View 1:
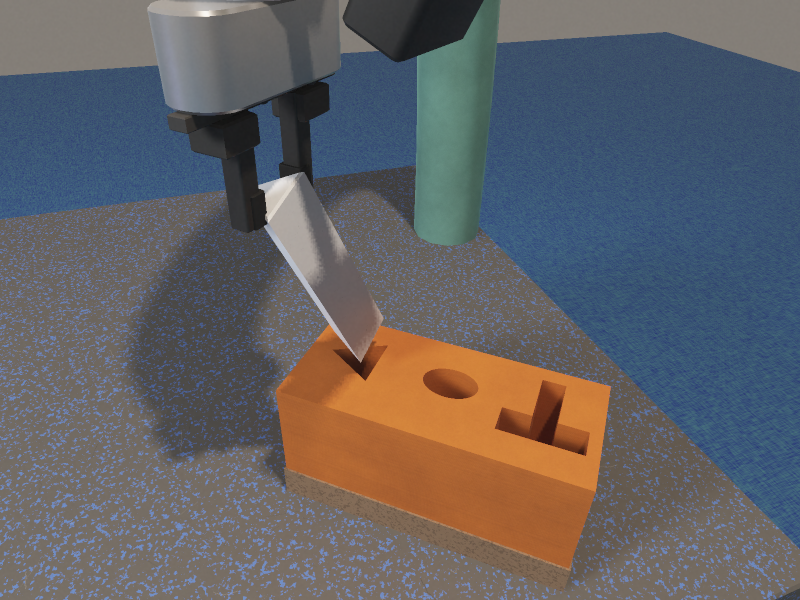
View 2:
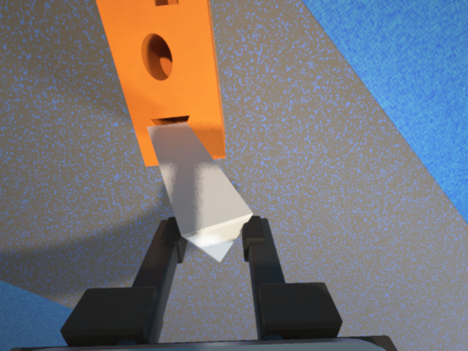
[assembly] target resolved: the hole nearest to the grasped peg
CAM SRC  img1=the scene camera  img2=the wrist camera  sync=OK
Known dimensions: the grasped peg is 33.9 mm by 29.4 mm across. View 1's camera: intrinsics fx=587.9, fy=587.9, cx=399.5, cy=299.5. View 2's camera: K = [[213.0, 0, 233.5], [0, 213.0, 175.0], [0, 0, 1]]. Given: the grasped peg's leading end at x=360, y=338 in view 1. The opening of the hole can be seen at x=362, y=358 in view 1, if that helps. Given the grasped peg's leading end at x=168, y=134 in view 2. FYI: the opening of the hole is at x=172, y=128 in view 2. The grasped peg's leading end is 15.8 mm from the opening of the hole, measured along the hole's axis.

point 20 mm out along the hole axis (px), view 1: x=361, y=334
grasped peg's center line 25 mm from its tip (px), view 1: x=346, y=315
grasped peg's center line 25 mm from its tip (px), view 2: x=174, y=146
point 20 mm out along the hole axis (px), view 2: x=167, y=133
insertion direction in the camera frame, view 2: [-0.05, -0.43, 0.90]
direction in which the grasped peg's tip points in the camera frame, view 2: [-0.42, -0.53, 0.74]
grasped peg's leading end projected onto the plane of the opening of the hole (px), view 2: x=172, y=130
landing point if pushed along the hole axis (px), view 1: x=360, y=356
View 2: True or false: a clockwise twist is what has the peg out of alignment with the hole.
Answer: True
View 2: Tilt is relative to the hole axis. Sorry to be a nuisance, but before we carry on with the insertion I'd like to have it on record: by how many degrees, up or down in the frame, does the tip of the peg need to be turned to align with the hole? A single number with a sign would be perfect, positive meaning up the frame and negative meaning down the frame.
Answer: -9.1°
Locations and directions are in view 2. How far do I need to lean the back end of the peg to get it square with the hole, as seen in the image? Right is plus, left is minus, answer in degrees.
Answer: -22.0°
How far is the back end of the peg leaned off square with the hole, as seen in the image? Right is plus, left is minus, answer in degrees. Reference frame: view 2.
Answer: 22.0°
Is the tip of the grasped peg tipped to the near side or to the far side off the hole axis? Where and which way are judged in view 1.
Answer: far side
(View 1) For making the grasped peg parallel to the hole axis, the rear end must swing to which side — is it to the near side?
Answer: no
